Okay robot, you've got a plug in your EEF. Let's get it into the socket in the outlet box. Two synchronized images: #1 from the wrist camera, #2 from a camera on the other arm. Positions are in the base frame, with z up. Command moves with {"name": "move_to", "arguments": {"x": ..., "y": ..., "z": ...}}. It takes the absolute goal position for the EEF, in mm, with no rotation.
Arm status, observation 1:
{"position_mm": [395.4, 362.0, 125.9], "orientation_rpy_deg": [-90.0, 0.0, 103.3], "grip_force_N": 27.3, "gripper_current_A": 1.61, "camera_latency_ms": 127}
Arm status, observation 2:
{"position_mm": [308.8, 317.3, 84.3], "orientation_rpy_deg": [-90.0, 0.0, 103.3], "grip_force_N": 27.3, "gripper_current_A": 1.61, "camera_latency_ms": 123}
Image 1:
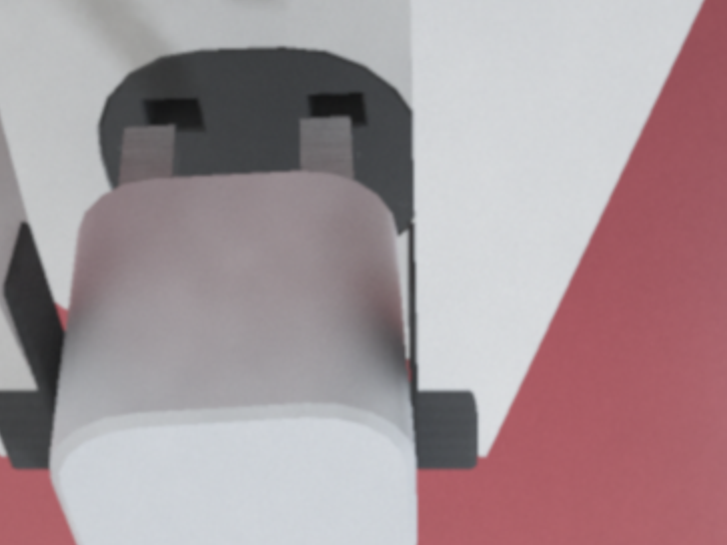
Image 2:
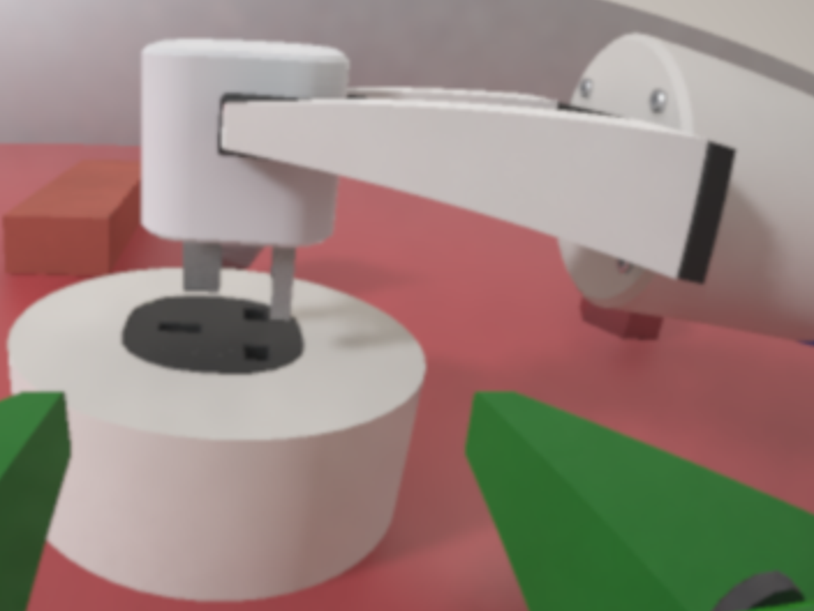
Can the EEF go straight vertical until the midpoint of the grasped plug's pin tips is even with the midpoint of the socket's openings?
{"name": "move_to", "arguments": {"x": 308.8, "y": 317.3, "z": 75.3}}
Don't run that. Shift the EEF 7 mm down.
{"name": "move_to", "arguments": {"x": 308.8, "y": 317.3, "z": 77.3}}
